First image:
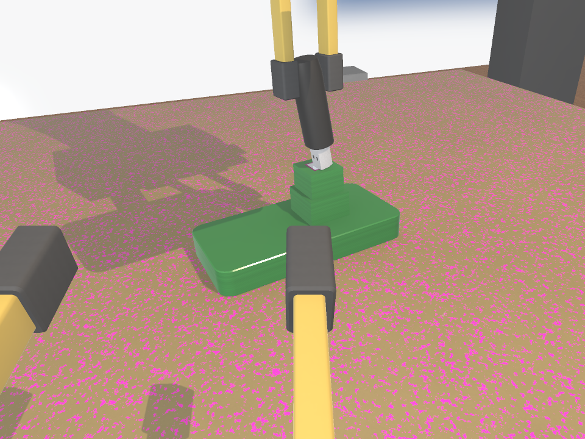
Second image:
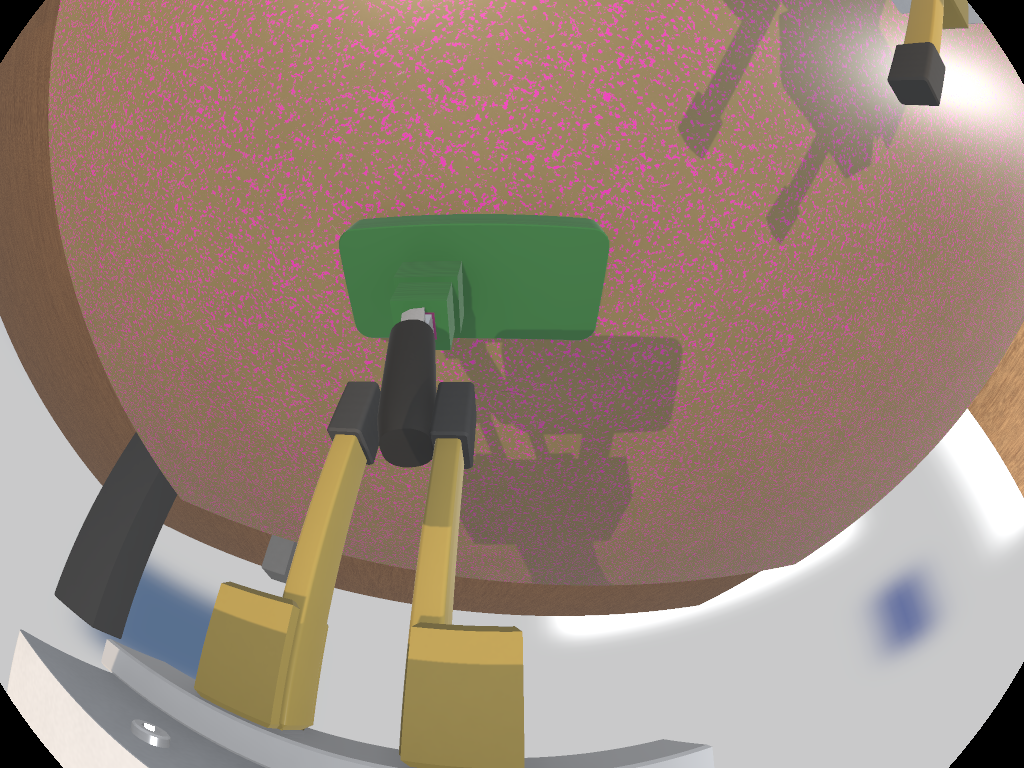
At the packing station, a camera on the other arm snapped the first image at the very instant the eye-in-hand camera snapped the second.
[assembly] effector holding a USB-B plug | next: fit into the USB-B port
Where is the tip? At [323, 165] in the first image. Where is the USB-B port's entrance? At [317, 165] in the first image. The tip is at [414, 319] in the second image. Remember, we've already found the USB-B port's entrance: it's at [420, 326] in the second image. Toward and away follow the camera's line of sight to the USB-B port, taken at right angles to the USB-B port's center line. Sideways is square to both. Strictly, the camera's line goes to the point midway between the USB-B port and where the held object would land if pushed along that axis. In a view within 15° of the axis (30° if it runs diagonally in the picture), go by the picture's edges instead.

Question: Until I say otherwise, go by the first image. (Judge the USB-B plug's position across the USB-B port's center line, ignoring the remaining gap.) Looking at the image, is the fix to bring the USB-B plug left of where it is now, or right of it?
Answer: The fix is to bring it left.
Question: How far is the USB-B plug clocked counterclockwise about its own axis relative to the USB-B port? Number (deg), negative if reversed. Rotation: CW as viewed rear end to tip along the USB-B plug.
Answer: 1.2
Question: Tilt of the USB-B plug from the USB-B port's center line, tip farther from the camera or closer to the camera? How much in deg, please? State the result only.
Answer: Farther, 5.0°
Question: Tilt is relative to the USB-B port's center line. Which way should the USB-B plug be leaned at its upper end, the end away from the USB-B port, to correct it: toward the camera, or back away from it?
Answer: Back away from it
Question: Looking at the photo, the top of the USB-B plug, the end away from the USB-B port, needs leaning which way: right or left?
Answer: right
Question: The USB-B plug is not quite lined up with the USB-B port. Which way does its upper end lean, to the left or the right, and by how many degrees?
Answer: To the left, 7.7°
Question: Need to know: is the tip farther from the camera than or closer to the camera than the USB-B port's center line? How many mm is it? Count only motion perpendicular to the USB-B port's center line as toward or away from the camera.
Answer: Closer, 1.9 mm
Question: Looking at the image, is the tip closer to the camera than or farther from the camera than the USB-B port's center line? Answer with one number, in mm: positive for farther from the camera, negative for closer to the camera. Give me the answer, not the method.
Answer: -1.9
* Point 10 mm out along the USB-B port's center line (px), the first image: [316, 146]
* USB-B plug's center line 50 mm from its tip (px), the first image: [304, 64]
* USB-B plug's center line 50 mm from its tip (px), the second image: [407, 440]
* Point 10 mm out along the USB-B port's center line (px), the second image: [414, 344]
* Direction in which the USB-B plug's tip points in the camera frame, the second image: [-0.16, -0.63, 0.76]
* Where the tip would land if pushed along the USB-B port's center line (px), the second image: [414, 318]
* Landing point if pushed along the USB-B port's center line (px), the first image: [323, 166]
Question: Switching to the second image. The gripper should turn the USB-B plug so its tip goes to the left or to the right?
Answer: So the tip goes to the right.
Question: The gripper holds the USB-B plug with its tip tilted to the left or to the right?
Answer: The tip is tilted to the left.
